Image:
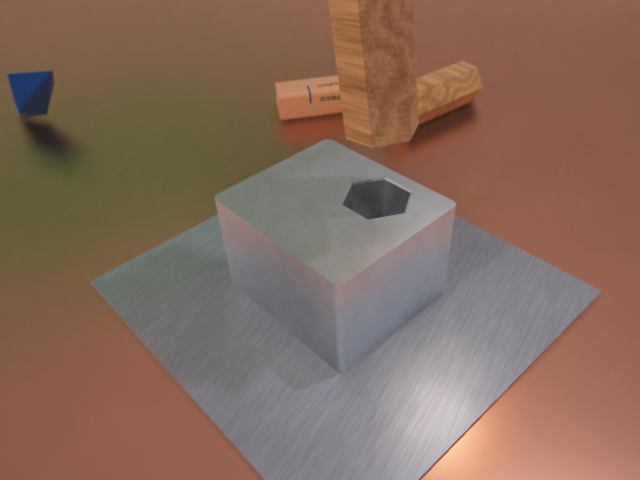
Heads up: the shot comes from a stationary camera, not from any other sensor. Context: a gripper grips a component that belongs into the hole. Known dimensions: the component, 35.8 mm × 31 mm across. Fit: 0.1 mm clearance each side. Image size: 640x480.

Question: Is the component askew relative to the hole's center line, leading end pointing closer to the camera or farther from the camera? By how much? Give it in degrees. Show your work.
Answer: If it were straight, the component would be seen about 61° from end-on
It's seen about 66° from end-on
Its top leans 66 - 61 = 5° farther from the camera, so its leading end points closer to the camera
=> closer, 5 deg
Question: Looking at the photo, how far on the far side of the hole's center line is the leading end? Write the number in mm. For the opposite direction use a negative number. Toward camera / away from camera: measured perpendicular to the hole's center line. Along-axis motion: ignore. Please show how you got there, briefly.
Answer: Leading end at [382, 133], hole at [376, 197]
Gap along the axis ≈ 33.6 mm
Pushed straight in, it lands at [381, 191]
Its miss has a component of 5.8 px farther from the camera
Scale that way ≈ 1.13 px/mm
Offset = 5.8 / 1.13 = 5.1 mm
=> +5.1
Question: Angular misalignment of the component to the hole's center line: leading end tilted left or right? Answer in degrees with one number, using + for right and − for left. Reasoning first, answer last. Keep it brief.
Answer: Leading end at [382, 133]
50 mm back along its center line: [373, 25]
If it were straight, that would be at [385, 27]
The difference has a component of 12.5 px left
At about 2.37 px/mm, that's 12.5 / 2.37 = 5.3 mm
Its top leans asin(5.3 / 50) = 6° that way, so its leading end points right
=> +6
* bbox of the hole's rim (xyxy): [343, 178, 409, 217]
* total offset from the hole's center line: 5.6 mm
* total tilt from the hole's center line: 8 deg
